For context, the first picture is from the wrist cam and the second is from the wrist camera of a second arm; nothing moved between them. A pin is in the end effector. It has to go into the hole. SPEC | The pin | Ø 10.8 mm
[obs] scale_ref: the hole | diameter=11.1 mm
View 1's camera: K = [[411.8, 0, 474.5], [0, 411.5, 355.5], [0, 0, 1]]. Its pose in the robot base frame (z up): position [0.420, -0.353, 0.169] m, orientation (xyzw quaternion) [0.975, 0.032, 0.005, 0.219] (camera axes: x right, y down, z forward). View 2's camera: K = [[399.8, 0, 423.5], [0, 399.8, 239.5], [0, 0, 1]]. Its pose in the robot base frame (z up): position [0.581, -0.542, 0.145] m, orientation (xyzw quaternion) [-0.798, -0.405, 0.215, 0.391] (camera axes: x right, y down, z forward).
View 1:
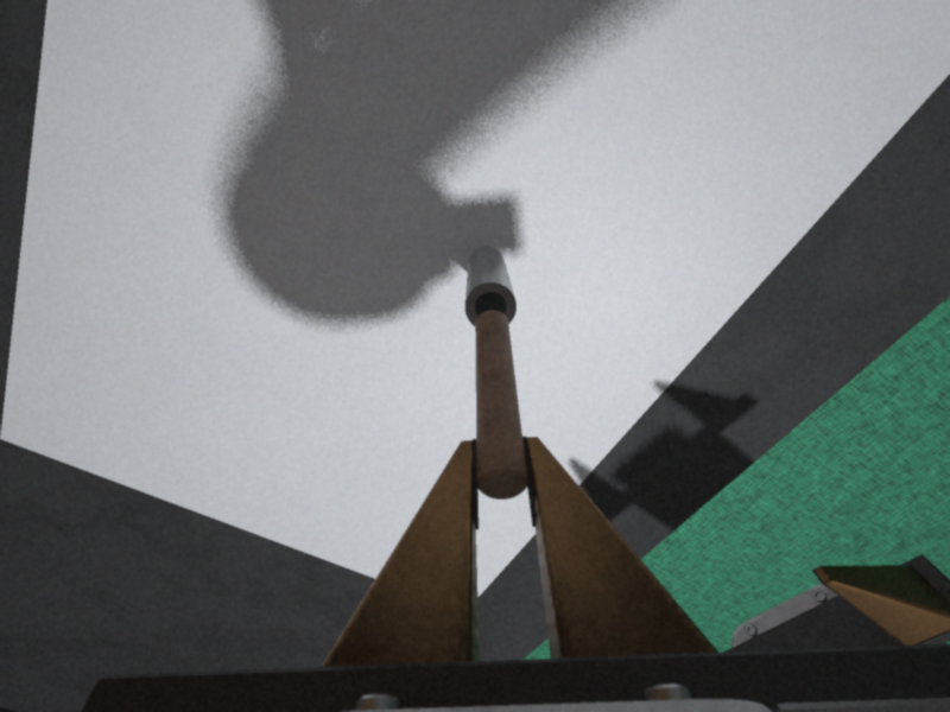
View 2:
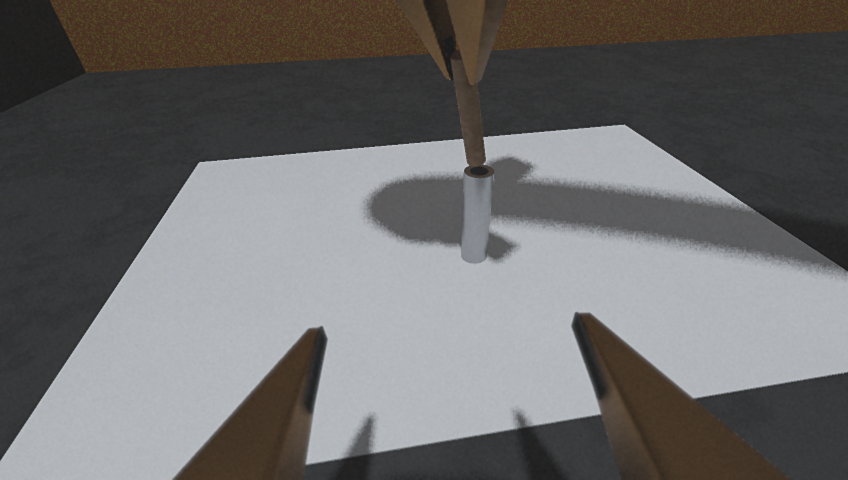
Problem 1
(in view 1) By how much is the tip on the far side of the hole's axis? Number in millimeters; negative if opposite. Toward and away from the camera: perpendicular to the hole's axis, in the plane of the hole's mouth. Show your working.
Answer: View 1: tip at [491, 323], hole at [490, 307]
View 2: tip at [476, 161], hole at [479, 171]
Let g be the gap along the axis, d the offset away from view 1's camera, and s the offset to the right in view 1
s ≈ -0.1 mm
In view 1 it looks 5.0 mm out along the axis: 0.32 g + 0.95 d = 5.0
In view 2 it looks 5.1 mm out along the axis: 0.89 g - 0.36 d - 0.27 s = 5.1
Solving: g = 6.9 mm, d = 2.9 mm
=> 2.9
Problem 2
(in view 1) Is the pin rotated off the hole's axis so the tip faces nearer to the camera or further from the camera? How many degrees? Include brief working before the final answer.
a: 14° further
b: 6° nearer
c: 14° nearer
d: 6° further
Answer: If it were straight, the pin would be seen about 21° from end-on
It's seen about 35° from end-on
Its tail end leans 35 - 21 = 14° further from the camera, so its tip points nearer to the camera
=> c
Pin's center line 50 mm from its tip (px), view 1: [499, 446]
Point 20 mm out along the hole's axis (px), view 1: [492, 329]
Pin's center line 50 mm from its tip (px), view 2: [464, 75]
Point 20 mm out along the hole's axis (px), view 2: [481, 138]
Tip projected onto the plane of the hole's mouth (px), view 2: [475, 172]
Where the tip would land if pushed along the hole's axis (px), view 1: [491, 315]
